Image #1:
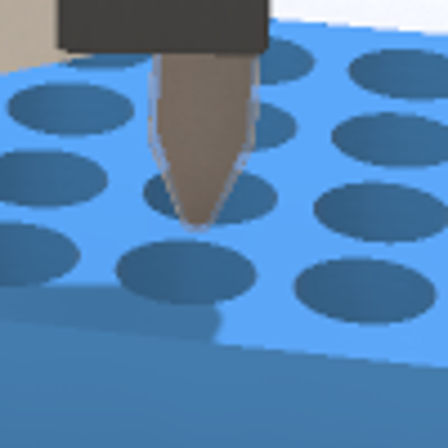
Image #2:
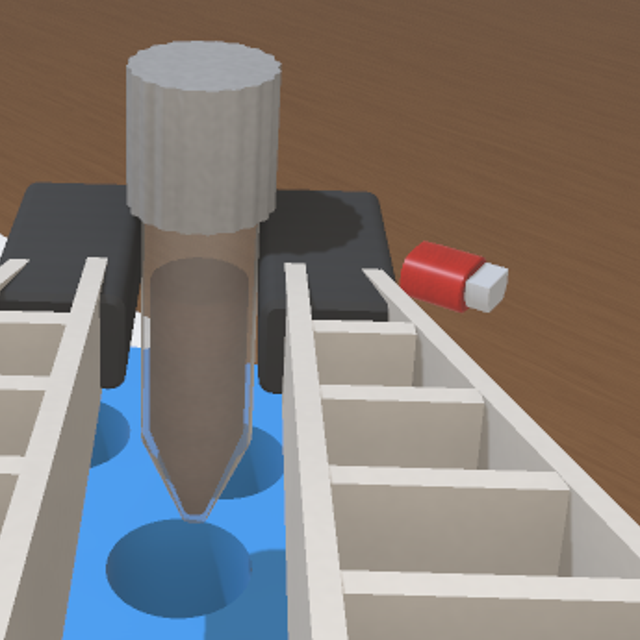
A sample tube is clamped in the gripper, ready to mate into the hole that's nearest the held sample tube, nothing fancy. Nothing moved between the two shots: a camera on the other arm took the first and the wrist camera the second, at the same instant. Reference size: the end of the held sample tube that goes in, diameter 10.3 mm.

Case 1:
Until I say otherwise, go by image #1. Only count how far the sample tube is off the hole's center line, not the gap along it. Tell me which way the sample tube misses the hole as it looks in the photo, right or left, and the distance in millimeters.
Right, 1 millimeter
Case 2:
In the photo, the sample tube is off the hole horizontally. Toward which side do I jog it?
The left side
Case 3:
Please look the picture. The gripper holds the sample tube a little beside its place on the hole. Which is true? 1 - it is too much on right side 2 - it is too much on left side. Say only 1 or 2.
1
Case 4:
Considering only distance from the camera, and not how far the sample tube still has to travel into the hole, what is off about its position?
It is too close to the camera
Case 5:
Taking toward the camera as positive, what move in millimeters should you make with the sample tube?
-1 mm
